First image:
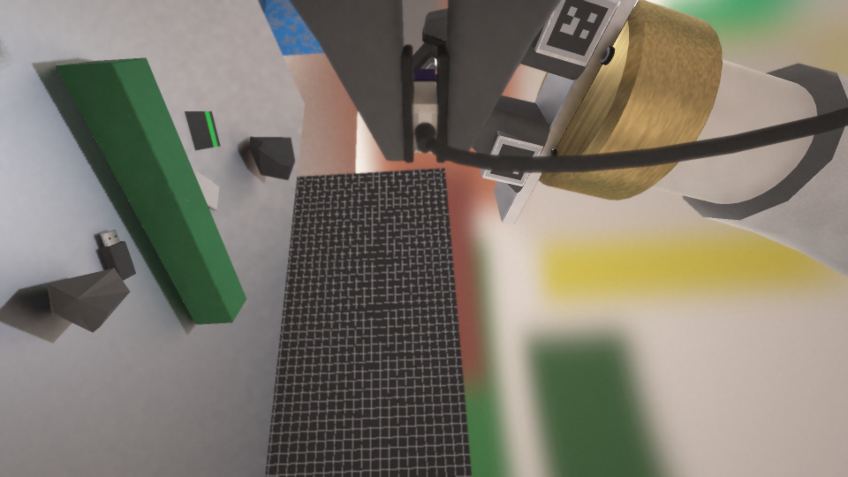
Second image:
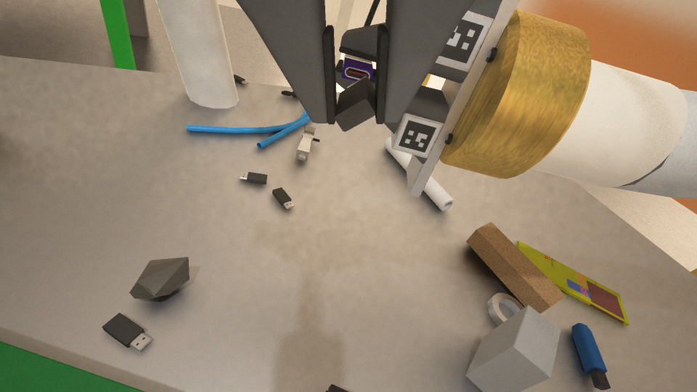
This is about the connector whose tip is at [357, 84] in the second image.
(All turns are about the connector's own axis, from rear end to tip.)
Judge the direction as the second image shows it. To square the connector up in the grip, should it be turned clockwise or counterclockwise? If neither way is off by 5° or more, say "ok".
Clockwise
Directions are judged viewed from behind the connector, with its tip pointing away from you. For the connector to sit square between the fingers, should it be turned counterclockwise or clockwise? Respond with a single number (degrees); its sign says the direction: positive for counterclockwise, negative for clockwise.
-31
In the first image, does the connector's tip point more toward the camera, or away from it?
Toward
